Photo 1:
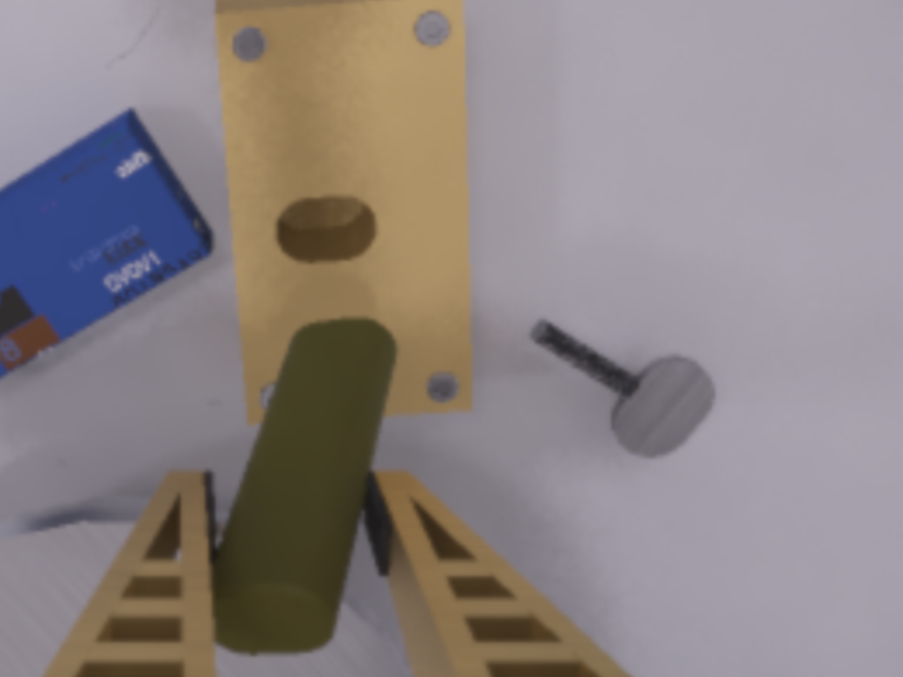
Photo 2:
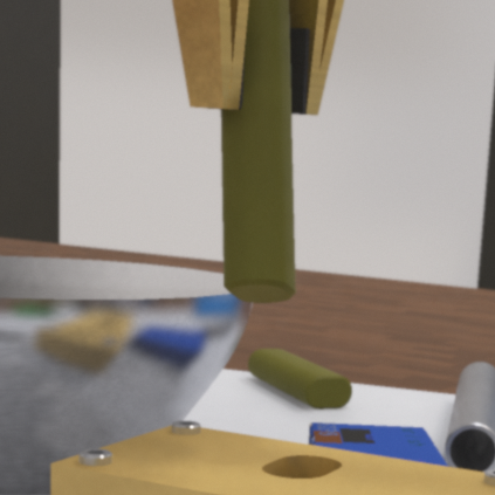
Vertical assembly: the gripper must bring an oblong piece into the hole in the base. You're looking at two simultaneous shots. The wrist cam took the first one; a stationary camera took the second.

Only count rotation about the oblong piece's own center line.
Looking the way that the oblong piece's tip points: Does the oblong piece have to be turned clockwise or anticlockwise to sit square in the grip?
Clockwise
